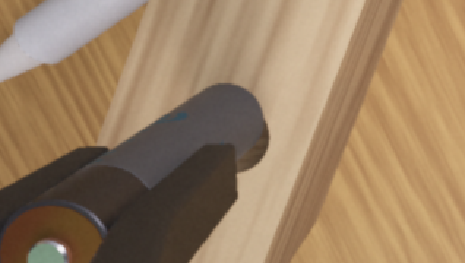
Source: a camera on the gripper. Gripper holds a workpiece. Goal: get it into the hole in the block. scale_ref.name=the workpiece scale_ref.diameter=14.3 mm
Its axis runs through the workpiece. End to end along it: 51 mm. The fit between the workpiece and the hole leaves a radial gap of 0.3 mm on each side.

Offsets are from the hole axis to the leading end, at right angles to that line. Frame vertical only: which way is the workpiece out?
Toward the top
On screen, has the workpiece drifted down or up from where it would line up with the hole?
Up
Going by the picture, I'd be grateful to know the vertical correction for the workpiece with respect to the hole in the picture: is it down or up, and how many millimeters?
Down, 4 mm
